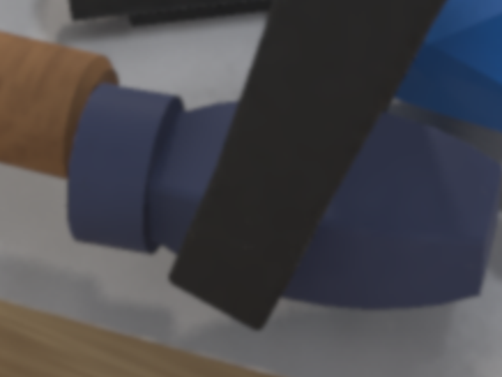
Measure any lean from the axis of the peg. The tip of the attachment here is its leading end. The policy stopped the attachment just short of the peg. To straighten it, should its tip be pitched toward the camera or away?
Its tip should be pitched away from the camera.

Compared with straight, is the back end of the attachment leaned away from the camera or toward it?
Away from the camera

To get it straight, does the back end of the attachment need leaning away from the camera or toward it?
Toward the camera

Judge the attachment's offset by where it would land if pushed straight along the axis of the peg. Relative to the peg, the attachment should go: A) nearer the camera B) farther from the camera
B

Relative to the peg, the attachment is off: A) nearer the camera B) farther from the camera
A

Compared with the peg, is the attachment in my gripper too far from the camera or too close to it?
It's too close to the camera.

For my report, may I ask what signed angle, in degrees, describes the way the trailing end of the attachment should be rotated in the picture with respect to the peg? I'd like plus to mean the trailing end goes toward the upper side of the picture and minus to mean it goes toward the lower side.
-4.1°

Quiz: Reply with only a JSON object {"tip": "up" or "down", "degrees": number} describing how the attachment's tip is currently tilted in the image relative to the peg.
{"tip": "down", "degrees": 4.1}

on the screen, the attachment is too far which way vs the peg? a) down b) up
a

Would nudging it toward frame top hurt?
No
